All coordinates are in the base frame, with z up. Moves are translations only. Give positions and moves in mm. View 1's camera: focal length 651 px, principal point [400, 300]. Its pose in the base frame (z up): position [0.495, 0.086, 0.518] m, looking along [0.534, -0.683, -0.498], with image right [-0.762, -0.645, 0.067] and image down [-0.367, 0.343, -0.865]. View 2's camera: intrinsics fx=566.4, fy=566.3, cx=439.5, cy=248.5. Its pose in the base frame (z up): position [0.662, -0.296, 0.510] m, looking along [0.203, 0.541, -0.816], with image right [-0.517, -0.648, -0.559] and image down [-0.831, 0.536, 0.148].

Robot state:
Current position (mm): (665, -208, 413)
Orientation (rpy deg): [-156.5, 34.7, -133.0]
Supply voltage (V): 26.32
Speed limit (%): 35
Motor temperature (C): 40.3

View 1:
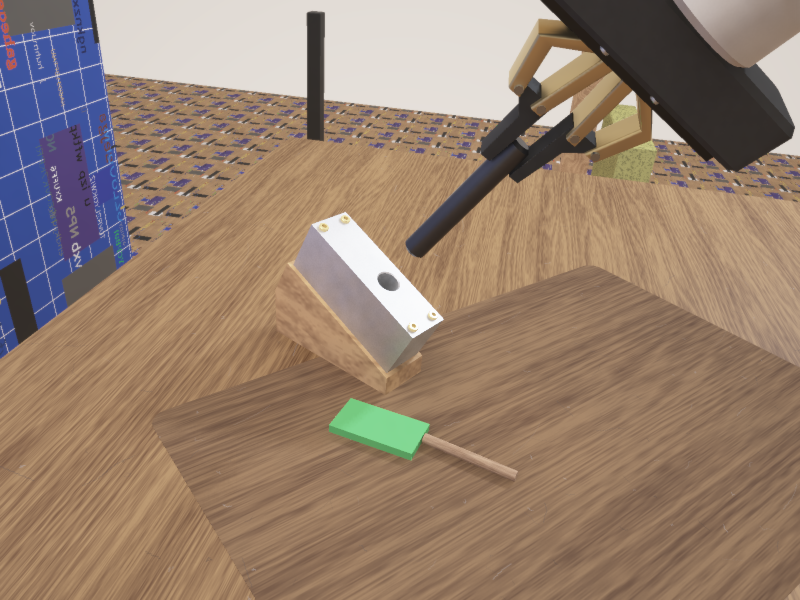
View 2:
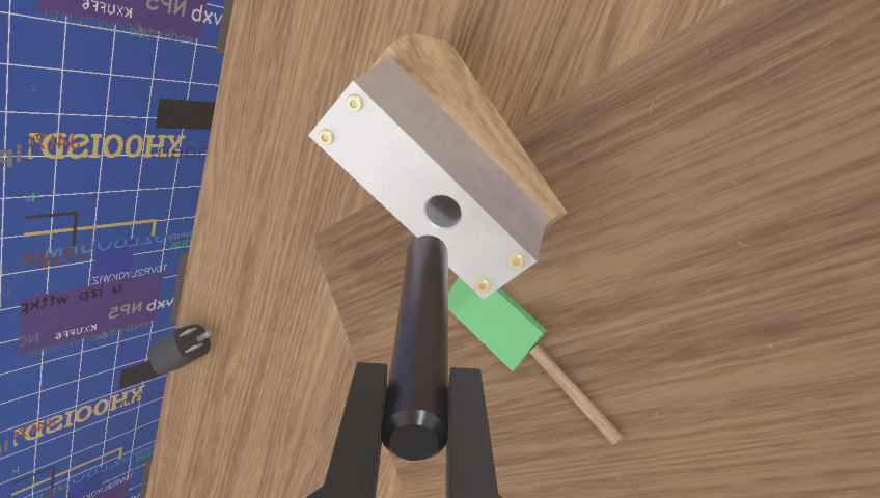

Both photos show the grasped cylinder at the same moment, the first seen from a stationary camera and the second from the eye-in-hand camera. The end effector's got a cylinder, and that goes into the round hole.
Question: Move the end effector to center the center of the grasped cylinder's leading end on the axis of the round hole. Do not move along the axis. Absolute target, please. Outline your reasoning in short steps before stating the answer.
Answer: Now at (665, -208, 413)
Move by (1, 2, 1)
x: 665 + 1 = 666
y: -208 + 2 = -206
z: 413 + 1 = 414
=> (666, -206, 414)
